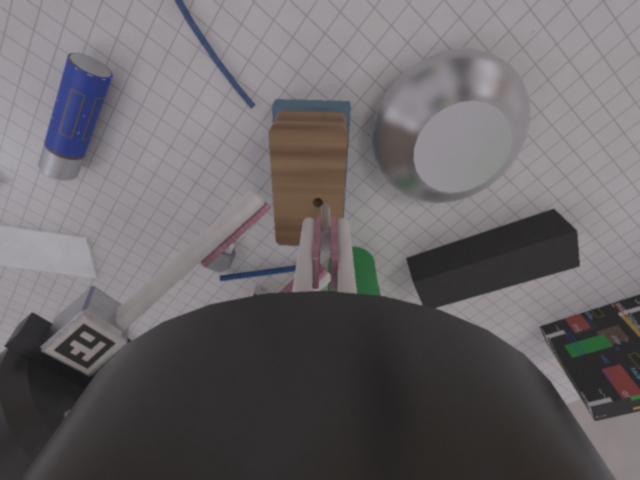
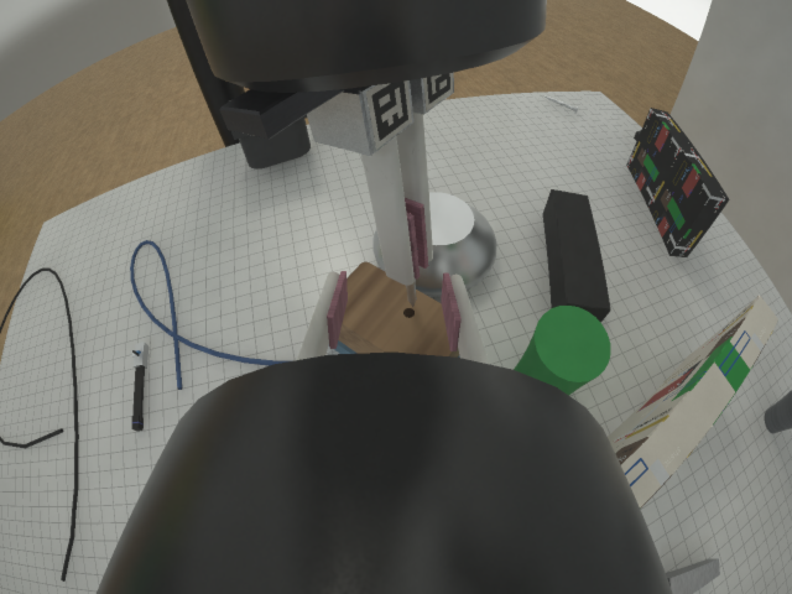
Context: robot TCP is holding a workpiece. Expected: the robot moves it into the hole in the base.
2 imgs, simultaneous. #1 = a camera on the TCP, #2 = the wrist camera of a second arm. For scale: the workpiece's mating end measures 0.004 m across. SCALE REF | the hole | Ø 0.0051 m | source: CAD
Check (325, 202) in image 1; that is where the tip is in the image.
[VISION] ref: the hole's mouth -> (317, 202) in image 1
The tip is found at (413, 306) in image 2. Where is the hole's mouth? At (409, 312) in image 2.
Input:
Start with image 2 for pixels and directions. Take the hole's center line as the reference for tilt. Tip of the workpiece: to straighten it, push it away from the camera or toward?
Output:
Away
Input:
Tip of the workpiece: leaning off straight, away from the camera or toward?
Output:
Toward
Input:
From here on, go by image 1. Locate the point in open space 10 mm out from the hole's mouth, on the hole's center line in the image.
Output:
(317, 213)
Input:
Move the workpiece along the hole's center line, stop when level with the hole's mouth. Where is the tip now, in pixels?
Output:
(325, 202)
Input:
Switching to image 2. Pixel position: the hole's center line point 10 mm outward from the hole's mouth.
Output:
(409, 301)
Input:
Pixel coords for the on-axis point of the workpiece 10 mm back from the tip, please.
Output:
(411, 293)
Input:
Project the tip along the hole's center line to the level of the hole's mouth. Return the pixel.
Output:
(413, 306)
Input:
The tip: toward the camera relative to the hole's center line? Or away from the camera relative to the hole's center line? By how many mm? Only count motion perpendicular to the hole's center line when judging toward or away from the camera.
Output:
3.1 mm away
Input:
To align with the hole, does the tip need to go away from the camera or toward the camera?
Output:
Toward
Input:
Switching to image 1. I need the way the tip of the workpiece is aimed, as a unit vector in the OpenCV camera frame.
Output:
[0.01, -0.48, 0.88]
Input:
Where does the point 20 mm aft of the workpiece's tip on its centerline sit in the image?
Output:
(325, 220)
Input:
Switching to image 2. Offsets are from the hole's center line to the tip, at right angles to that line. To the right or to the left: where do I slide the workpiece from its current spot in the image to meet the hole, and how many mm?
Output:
To the left, 1.8 mm
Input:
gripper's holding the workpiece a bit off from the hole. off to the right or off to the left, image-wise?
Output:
to the right
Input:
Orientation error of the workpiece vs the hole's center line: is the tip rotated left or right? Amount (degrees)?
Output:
4° right
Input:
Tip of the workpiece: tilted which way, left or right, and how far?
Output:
4° to the right
